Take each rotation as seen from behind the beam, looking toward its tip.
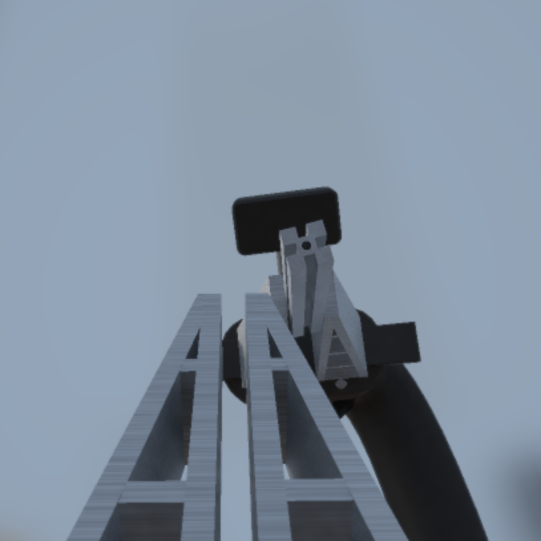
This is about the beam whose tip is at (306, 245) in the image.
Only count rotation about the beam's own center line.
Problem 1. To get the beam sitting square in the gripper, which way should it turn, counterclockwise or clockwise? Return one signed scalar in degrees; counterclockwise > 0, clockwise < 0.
+9
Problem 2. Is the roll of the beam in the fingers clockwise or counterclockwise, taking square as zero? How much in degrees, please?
Clockwise, 9°
